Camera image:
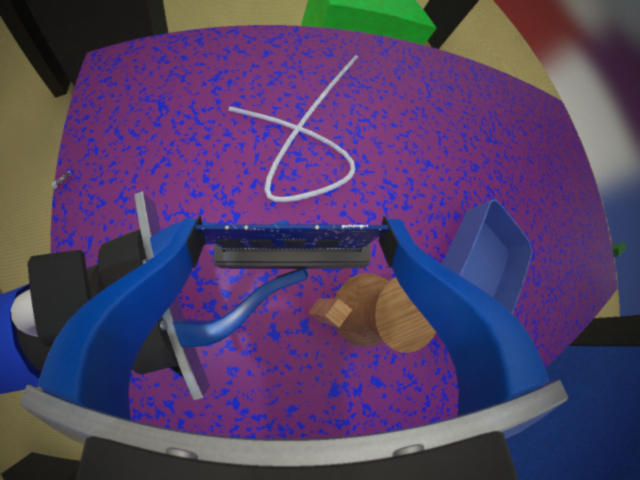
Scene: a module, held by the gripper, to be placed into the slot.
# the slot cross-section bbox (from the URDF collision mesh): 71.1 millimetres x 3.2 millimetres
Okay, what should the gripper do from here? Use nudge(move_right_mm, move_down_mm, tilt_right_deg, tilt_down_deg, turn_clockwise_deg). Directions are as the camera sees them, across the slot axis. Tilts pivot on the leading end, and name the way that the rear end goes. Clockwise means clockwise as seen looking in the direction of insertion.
nudge(0.0, 0.0, 0, 0, 0)

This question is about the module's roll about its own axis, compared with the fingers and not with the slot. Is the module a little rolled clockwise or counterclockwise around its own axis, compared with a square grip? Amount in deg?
0°

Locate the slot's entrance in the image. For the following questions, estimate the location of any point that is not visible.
(292, 248)

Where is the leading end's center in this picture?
(292, 248)

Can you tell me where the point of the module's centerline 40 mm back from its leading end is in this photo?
(292, 228)

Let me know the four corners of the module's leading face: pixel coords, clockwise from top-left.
(225, 246), (358, 246), (358, 249), (225, 249)

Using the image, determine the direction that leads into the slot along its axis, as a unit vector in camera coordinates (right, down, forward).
[-0.05, 0.20, 0.98]

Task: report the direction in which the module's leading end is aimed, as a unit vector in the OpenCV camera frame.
[-0.05, 0.20, 0.98]

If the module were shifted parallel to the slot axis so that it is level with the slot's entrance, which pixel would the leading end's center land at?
(292, 248)
